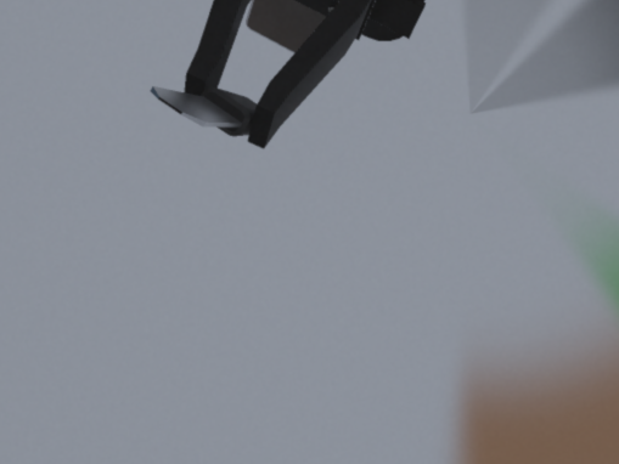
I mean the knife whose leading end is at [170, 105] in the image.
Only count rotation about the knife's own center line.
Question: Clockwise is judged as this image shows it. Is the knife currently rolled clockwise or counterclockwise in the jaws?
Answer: Clockwise
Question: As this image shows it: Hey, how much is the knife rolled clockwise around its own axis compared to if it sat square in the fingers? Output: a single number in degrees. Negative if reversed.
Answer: 11
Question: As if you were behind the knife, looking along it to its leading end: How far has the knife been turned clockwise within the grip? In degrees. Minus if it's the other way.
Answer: -11
